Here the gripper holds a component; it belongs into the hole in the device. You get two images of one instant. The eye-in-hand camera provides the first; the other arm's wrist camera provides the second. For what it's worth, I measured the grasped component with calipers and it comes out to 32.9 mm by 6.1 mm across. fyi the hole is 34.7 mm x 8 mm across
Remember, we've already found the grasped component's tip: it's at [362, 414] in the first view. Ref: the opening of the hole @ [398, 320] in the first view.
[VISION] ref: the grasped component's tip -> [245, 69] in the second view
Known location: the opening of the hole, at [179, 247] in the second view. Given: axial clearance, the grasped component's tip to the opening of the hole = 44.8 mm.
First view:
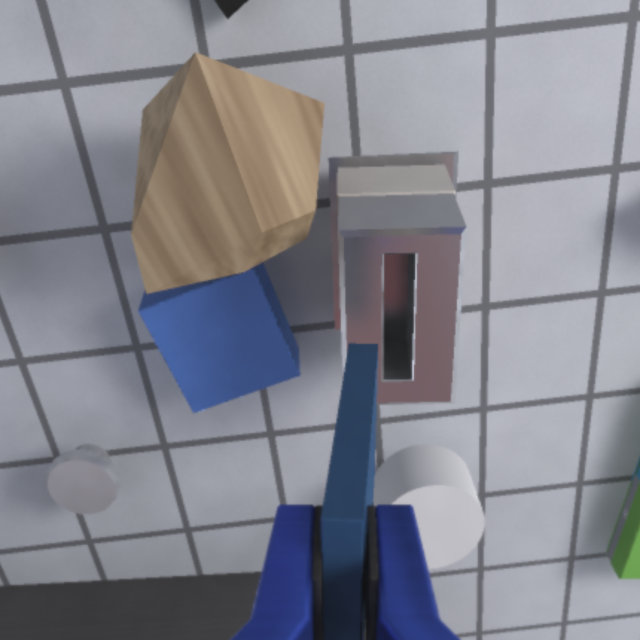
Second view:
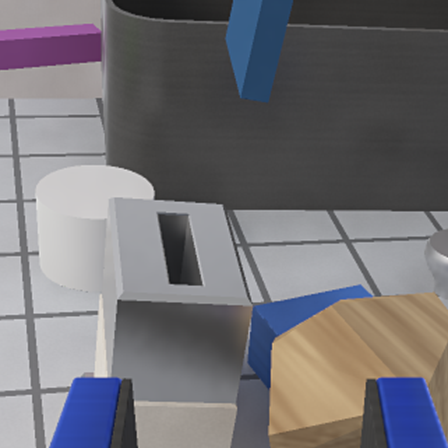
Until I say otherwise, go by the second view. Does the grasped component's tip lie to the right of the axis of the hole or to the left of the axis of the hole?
Right
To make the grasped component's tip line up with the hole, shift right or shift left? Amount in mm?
10 mm left
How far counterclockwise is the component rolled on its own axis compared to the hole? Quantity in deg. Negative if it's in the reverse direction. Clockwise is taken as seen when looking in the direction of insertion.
-2
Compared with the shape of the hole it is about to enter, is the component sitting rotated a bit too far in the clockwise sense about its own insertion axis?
Yes
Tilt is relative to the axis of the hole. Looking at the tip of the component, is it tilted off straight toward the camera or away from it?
Away
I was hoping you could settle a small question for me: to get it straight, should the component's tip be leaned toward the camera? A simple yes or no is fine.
Yes
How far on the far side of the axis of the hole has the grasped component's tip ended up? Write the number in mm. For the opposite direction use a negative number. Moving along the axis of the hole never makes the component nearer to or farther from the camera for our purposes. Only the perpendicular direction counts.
4
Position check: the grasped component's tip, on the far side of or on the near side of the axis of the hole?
Far side
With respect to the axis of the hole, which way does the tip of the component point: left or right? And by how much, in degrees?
4 degrees left
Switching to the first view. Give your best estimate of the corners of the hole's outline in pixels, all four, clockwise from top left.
[383, 255], [415, 254], [412, 379], [383, 380]
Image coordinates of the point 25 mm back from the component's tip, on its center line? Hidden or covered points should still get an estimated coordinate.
[356, 474]
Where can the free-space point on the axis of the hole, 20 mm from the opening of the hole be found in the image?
[403, 354]
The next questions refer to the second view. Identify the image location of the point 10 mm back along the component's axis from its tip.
[255, 25]
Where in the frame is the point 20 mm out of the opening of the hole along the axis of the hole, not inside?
[188, 172]
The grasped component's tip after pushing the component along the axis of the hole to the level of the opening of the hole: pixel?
[219, 245]
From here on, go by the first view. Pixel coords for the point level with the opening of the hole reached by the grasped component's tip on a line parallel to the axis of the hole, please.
[359, 329]
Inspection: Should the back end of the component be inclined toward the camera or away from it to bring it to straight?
The back end should be inclined 3° away from the camera.
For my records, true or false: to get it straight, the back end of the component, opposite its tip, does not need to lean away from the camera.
False
